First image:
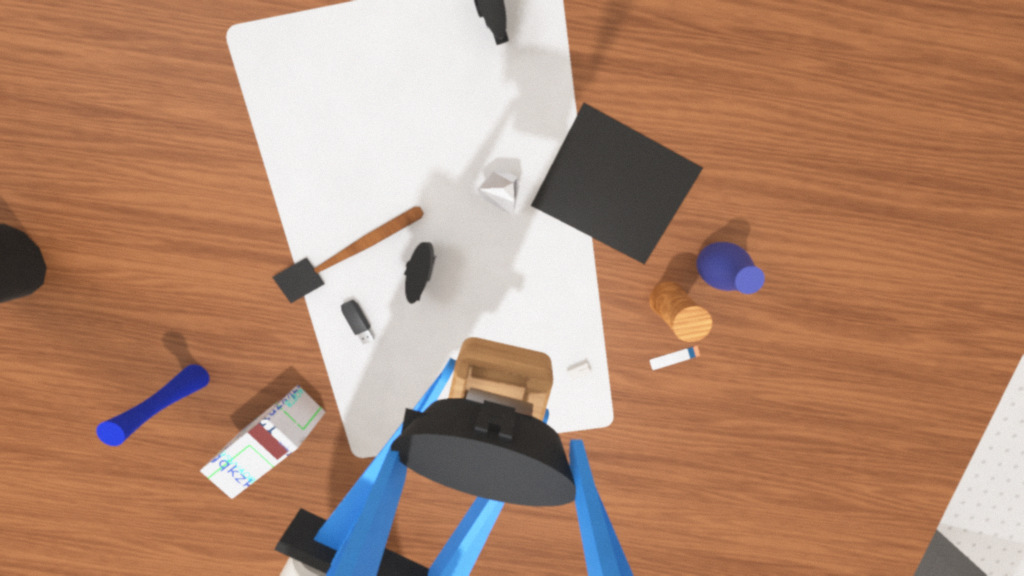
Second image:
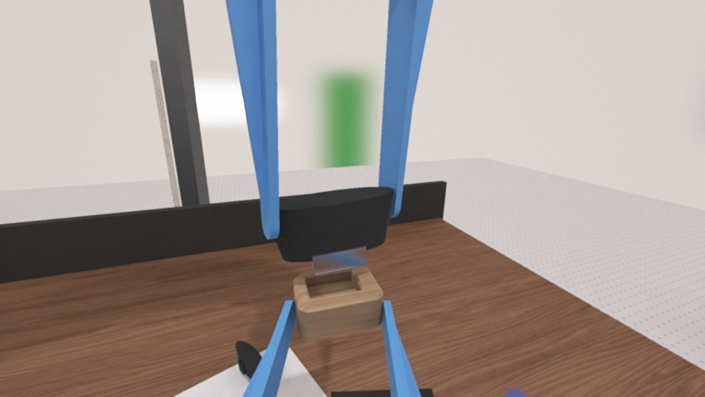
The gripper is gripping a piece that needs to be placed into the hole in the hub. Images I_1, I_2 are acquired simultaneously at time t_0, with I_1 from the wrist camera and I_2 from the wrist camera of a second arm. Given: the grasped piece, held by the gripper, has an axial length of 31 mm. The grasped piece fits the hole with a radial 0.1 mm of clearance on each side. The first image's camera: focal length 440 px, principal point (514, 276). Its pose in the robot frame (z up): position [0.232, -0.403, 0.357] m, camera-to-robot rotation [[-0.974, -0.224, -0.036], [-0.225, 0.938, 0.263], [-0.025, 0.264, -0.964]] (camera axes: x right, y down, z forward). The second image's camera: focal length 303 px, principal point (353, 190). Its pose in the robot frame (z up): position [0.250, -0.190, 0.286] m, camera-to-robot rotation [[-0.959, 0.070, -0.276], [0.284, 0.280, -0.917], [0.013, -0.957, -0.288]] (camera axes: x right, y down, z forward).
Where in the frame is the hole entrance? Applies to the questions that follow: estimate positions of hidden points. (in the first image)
(495, 391)

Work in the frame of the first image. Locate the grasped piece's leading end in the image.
(496, 414)

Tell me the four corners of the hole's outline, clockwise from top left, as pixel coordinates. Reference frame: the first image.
(470, 365), (529, 379), (519, 416), (461, 403)

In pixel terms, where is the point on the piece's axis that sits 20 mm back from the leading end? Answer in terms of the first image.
(488, 448)

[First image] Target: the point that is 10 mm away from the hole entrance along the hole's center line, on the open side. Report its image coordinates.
(493, 405)

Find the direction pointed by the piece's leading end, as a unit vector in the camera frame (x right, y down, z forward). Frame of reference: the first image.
[0.09, -0.25, 0.97]

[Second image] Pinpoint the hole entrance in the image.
(332, 282)

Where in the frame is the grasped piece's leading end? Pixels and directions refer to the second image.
(336, 260)

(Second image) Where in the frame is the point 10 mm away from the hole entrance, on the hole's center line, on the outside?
(332, 264)

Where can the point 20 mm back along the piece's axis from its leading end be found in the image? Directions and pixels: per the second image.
(333, 220)

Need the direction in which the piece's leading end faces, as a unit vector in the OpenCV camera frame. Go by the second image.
[0.06, 0.95, 0.30]

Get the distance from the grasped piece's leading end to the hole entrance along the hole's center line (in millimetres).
12

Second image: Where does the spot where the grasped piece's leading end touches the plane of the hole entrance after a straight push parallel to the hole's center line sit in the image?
(337, 284)

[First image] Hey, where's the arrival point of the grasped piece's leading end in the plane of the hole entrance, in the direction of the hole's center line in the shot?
(499, 396)

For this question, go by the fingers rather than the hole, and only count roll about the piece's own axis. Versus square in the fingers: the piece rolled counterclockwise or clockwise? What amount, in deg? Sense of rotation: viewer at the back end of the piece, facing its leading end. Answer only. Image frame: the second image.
13.5 deg clockwise

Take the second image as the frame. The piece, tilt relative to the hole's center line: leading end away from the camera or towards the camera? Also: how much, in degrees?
0.6 deg away

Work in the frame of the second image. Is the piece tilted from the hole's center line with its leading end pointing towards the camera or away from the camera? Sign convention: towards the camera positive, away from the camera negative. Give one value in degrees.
-0.6

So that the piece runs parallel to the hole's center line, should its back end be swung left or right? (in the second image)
right

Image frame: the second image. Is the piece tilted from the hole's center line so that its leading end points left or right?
right

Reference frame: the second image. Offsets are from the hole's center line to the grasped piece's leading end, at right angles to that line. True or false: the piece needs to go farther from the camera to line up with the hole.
True

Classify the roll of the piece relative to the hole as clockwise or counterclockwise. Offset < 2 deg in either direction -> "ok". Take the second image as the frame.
ok

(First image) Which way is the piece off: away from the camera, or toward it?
away

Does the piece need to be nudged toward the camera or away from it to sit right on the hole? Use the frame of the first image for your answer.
Toward it
